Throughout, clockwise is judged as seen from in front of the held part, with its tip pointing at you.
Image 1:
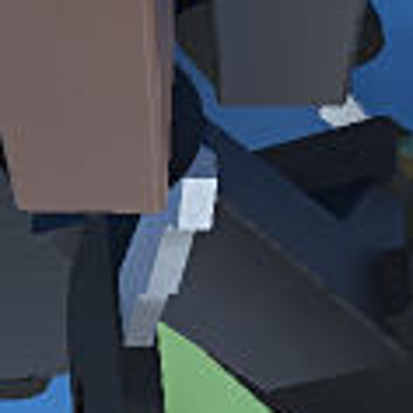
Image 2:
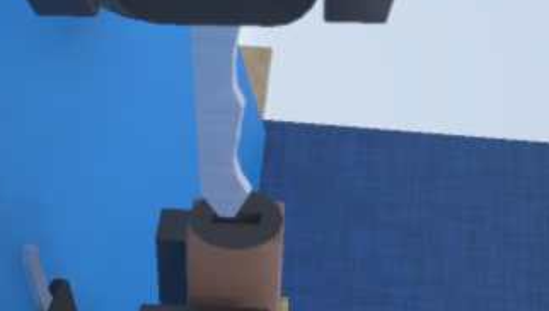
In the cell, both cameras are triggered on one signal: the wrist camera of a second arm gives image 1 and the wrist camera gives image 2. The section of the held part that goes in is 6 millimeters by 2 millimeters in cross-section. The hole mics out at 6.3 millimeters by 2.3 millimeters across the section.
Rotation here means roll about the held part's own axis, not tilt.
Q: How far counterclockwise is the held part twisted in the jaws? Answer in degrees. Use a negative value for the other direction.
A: 7
